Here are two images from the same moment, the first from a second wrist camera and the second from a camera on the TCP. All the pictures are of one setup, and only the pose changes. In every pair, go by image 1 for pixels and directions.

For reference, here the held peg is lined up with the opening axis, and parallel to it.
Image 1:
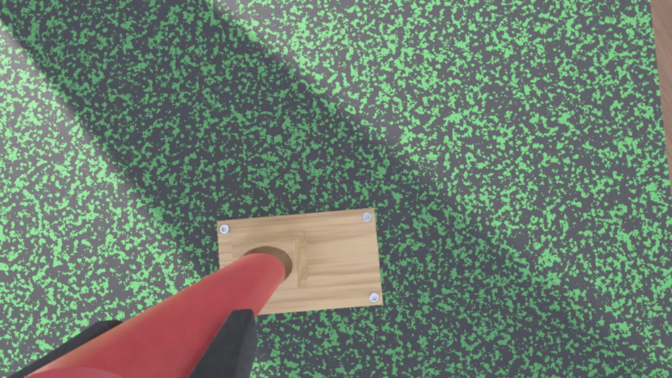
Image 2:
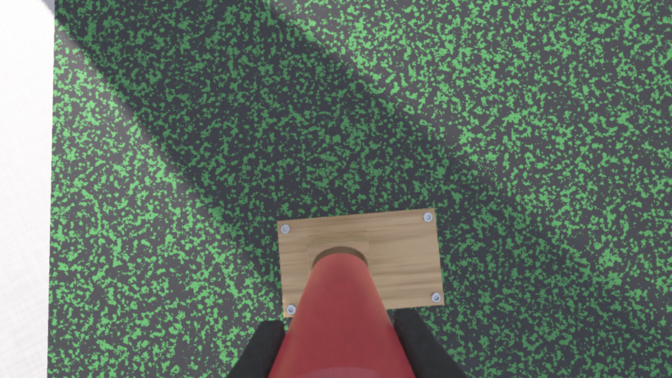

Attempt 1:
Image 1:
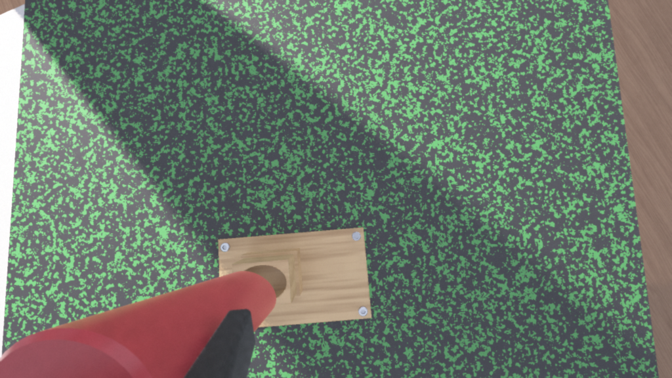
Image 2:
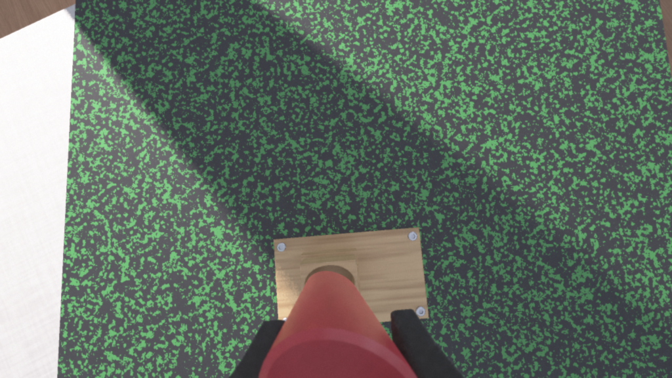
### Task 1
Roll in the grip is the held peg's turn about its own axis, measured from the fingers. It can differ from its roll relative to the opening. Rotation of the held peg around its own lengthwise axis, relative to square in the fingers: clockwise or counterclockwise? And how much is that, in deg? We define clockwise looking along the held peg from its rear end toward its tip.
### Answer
Clockwise, 30 degrees

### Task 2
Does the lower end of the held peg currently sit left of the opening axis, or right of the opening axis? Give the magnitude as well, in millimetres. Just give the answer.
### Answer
Right, 2.4 mm

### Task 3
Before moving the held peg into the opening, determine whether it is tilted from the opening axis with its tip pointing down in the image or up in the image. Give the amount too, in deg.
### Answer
Down, 7 degrees

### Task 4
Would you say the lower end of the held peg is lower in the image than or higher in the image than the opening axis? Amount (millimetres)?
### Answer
Higher, 2.8 mm

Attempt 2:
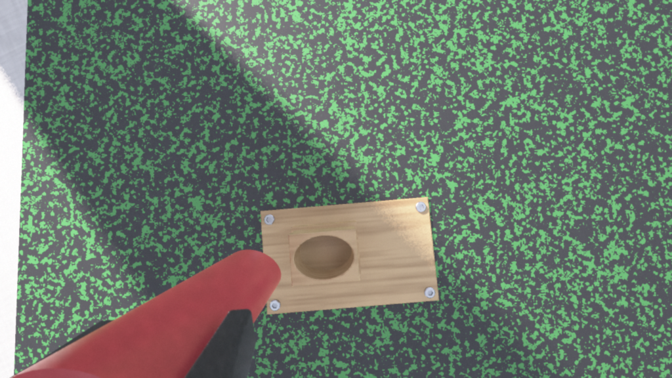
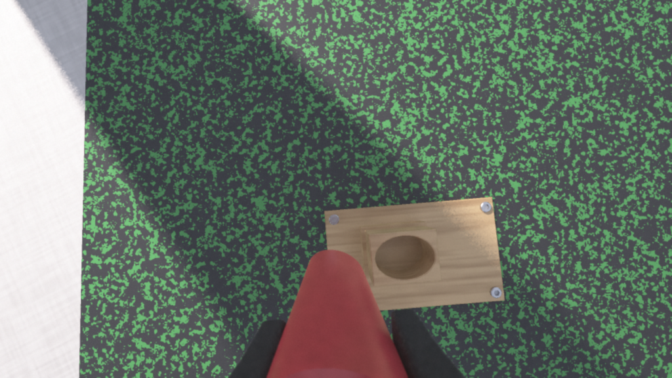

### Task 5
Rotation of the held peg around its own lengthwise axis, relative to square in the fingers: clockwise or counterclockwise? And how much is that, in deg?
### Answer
Clockwise, 24 degrees

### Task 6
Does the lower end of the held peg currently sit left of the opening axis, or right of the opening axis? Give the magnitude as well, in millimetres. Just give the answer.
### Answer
Left, 32.7 mm

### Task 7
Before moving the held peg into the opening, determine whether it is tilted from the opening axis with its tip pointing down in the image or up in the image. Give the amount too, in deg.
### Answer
Up, 2 degrees

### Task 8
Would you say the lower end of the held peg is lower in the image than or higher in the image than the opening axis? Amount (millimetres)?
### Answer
Lower, 5.8 mm

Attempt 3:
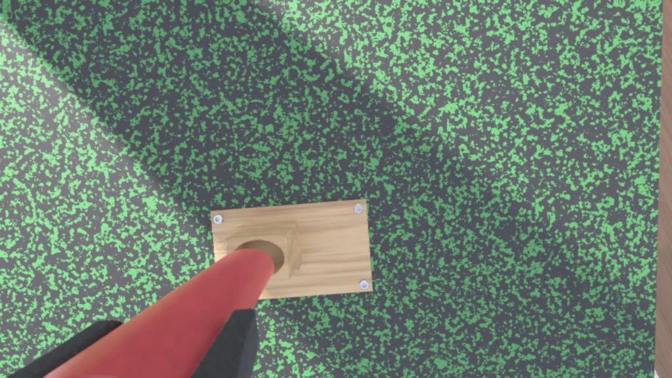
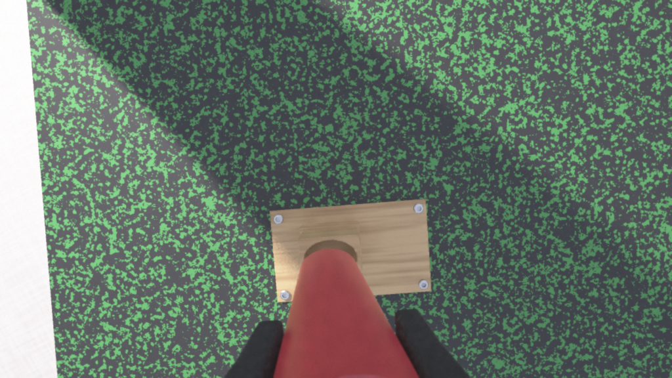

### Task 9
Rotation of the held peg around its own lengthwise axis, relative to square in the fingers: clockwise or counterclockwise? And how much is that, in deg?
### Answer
0 degrees

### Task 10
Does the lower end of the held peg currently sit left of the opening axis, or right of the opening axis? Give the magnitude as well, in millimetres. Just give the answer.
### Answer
Left, 0.5 mm

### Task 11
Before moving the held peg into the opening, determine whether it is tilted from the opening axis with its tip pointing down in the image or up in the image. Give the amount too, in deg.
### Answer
Down, 4 degrees

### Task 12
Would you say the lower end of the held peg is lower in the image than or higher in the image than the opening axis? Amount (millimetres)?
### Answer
Higher, 0.8 mm
